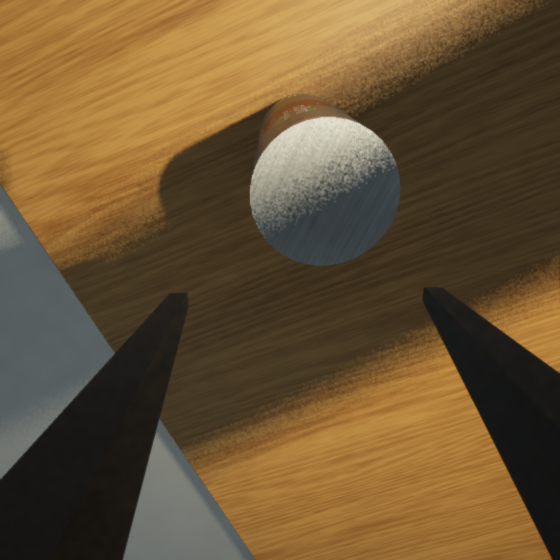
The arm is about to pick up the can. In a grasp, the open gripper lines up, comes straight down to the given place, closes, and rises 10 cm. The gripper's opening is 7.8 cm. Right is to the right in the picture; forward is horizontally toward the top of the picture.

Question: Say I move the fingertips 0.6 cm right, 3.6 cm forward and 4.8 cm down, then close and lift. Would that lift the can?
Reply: Yes

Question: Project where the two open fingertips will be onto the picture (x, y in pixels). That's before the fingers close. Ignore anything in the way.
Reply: (216, 159) and (414, 155)

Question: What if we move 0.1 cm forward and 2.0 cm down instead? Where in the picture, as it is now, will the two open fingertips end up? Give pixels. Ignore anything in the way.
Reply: (195, 270) and (406, 265)

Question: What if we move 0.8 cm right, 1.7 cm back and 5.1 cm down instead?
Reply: (227, 279) and (400, 276)

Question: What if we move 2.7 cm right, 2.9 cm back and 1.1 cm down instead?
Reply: (269, 352) and (472, 347)
